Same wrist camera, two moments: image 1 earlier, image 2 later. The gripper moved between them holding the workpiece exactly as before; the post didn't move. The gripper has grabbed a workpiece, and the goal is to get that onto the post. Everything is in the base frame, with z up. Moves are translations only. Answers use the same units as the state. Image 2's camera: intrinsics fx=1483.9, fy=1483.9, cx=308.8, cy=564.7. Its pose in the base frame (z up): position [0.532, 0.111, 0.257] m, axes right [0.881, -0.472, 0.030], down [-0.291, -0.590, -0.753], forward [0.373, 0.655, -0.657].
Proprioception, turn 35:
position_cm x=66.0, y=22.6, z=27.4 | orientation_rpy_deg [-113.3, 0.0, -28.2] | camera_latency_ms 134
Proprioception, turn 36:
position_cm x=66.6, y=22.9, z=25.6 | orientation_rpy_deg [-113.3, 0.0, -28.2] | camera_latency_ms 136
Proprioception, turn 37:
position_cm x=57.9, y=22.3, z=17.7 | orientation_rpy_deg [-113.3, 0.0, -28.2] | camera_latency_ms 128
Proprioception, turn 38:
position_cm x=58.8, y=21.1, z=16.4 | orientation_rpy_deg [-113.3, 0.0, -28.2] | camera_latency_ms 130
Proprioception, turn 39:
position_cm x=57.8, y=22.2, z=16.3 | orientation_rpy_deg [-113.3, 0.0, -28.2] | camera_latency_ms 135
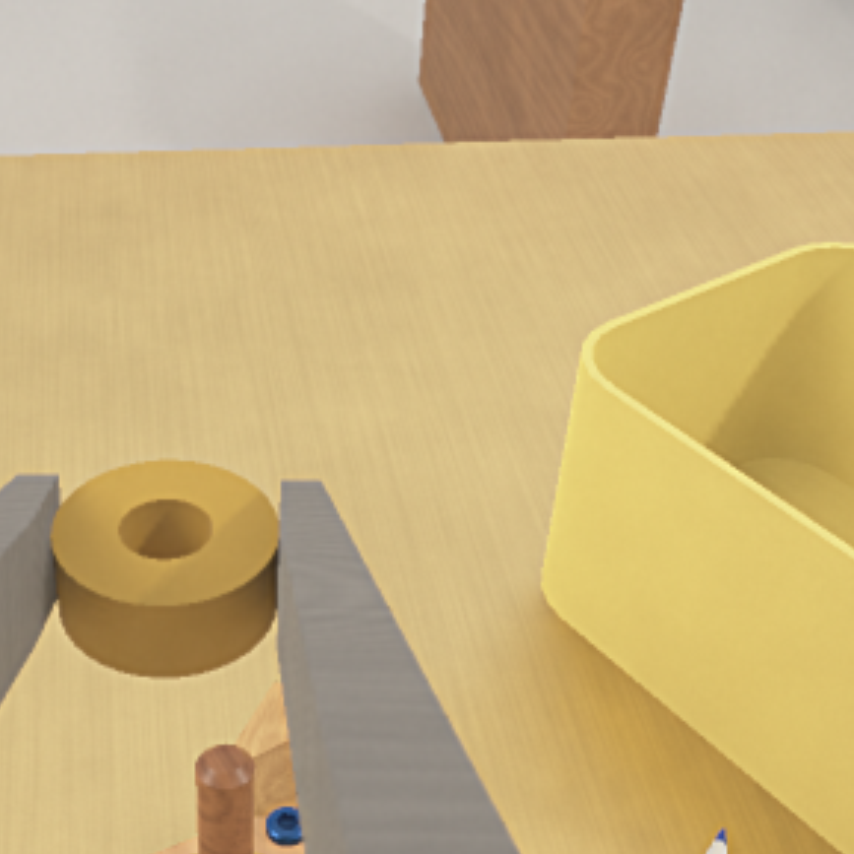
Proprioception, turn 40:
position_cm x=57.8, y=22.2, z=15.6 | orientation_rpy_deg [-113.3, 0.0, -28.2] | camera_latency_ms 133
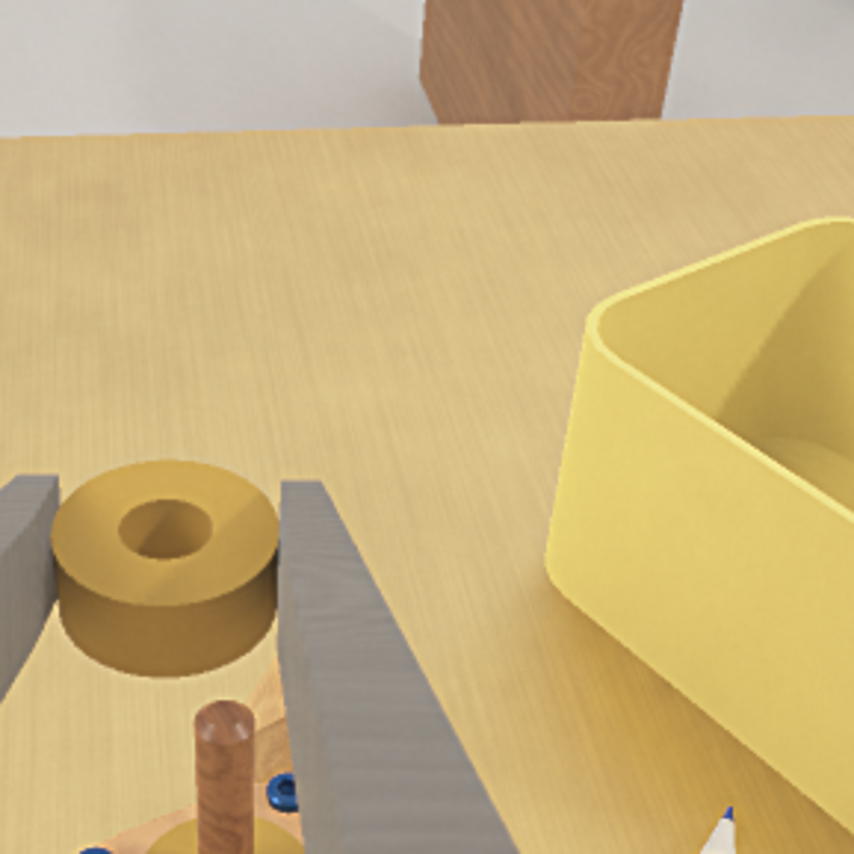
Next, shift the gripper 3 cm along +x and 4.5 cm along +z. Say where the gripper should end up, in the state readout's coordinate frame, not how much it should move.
x=60.8, y=22.2, z=20.1
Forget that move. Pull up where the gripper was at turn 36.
x=66.6, y=22.9, z=25.6
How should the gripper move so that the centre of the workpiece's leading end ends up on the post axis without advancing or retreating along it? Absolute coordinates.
x=58.2, y=21.8, z=15.6
